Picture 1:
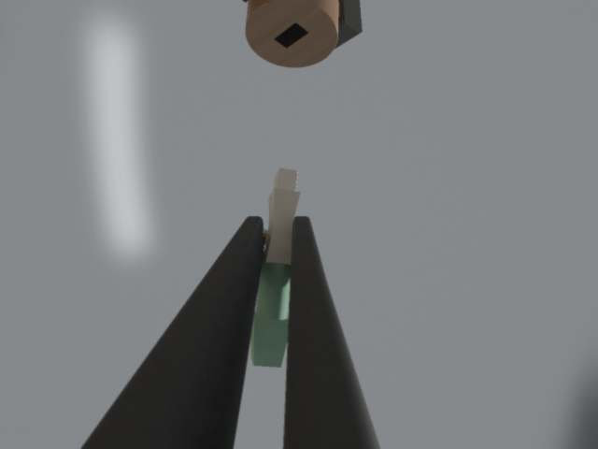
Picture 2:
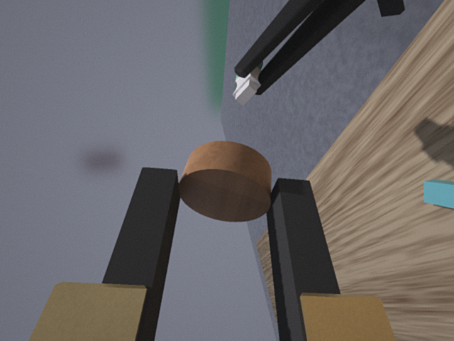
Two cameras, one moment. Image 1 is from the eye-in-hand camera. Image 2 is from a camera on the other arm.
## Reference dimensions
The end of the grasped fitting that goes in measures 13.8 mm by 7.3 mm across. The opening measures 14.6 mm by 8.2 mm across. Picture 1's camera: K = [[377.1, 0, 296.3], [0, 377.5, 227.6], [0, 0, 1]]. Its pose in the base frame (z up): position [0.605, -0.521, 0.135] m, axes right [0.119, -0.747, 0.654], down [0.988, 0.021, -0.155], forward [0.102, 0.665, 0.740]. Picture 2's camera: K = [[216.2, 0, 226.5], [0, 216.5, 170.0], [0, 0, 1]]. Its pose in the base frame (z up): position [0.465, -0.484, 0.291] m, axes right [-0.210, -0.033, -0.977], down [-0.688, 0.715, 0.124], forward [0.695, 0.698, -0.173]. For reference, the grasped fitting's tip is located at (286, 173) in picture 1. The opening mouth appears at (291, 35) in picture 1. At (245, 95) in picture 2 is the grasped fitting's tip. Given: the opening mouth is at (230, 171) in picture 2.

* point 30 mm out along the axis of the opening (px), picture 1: (287, 95)
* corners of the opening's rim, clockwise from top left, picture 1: (273, 39), (295, 22), (309, 32), (286, 48)
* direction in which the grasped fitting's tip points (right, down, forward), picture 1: [0.10, -0.99, 0.14]
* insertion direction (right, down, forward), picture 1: [0.05, -0.97, 0.24]
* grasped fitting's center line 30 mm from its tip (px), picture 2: (247, 78)
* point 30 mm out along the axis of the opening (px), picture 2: (238, 132)
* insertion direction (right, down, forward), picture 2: [-0.16, 0.76, -0.63]
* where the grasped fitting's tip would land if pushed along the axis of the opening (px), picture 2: (230, 169)
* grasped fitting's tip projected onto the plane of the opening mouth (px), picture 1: (294, 33)

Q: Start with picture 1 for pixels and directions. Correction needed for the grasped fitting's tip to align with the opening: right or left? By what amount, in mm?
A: left, 1.5 mm

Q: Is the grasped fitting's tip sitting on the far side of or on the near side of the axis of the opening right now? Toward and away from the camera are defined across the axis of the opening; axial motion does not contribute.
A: near side

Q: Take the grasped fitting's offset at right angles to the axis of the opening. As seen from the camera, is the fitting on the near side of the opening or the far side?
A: near

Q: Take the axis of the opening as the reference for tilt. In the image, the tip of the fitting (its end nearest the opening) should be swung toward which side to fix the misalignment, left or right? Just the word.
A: left

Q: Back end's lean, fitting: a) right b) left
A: b

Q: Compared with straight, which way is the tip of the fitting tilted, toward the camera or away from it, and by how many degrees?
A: Toward the camera, 6°

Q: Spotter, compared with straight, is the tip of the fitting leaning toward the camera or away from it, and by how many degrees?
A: Toward the camera, 6°

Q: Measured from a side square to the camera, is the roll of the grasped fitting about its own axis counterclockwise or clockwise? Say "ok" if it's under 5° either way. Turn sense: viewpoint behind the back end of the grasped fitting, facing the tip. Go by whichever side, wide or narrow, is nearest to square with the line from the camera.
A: clockwise

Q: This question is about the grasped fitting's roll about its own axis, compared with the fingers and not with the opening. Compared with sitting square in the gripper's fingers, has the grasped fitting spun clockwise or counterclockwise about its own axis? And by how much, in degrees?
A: clockwise, 11°

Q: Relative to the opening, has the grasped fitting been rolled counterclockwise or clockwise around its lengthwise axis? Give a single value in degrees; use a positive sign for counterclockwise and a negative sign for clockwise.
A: 33

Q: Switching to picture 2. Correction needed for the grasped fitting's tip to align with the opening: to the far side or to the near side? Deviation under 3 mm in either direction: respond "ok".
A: ok
